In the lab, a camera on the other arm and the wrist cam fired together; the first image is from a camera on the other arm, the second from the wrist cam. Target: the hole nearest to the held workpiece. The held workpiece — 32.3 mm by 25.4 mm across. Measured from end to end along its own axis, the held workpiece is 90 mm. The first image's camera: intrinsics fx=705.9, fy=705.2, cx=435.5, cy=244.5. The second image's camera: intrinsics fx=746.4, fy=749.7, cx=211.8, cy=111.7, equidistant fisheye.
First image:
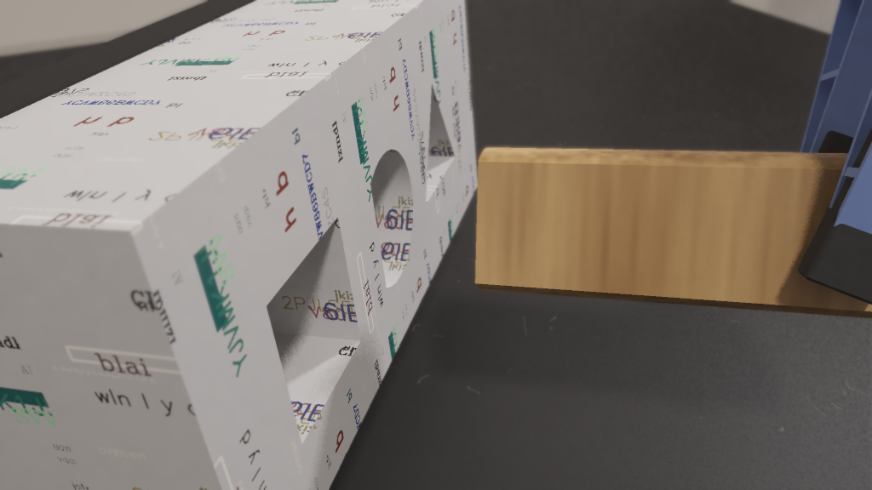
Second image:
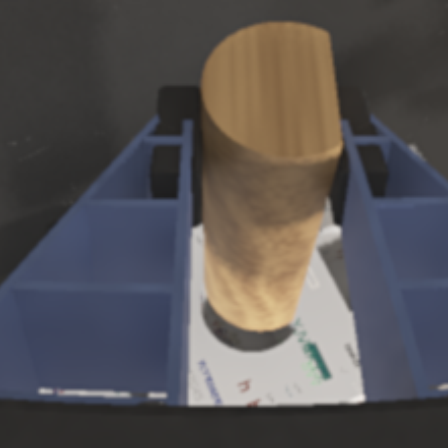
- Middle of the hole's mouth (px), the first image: (391, 218)
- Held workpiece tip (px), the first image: (485, 218)
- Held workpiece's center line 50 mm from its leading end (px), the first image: (720, 229)
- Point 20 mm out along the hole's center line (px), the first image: (473, 222)
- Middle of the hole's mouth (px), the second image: (251, 303)
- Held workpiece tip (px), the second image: (259, 278)
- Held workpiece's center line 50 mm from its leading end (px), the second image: (272, 192)
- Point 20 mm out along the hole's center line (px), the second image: (255, 279)
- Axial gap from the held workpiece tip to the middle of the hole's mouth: 23.1 mm
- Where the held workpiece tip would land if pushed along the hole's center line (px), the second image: (255, 306)
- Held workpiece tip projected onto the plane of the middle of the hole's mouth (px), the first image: (390, 214)
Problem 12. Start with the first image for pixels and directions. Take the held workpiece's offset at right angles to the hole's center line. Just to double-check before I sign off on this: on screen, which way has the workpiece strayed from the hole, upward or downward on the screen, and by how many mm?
Upward, 0.9 mm
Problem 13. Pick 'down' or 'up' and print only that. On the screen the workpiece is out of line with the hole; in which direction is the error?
up
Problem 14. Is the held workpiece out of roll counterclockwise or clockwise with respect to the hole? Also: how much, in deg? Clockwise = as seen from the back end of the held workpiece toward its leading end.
Clockwise, 22°
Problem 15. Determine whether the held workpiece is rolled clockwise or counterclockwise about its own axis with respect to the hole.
Clockwise
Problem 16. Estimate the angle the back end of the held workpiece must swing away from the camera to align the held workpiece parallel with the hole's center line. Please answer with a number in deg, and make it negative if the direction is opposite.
0
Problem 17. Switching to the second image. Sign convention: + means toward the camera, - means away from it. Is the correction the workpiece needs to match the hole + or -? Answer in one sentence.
The correction is -.
